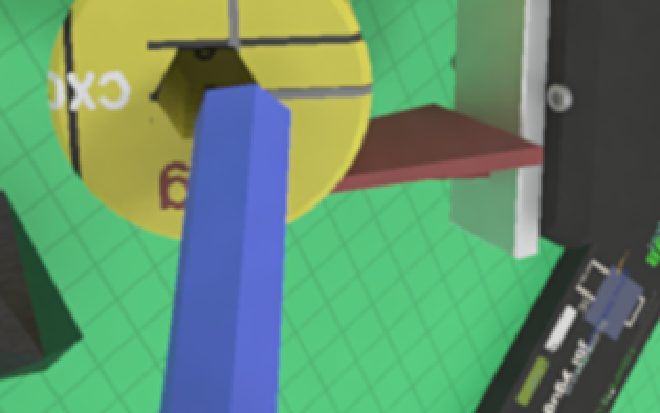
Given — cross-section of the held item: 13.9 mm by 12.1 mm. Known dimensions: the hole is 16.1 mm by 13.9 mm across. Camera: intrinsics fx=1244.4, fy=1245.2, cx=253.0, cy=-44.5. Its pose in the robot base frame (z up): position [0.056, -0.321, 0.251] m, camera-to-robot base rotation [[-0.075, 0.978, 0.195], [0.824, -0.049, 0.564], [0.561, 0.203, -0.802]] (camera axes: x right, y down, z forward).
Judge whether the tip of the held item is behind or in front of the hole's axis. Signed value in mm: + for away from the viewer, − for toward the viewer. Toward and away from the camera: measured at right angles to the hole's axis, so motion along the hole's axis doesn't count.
0.5
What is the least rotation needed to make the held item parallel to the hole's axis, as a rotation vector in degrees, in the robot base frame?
[-2, -25, -16]
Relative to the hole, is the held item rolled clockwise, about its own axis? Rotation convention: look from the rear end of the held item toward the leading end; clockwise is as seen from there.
no
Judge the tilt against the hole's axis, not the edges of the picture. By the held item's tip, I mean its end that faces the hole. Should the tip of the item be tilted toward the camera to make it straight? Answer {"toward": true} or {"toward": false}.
{"toward": false}
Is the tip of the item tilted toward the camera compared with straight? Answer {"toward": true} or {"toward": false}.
{"toward": true}
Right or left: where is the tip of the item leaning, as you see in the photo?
right
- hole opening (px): [208, 92]
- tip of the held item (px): [243, 111]
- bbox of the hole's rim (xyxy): [155, 45, 260, 139]
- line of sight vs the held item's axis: 48 degrees
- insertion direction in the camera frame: [-0.01, -0.20, 0.98]
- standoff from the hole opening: 6.5 mm
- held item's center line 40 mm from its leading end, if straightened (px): [245, 229]
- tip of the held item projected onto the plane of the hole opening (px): [243, 97]
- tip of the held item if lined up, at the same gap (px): [206, 107]
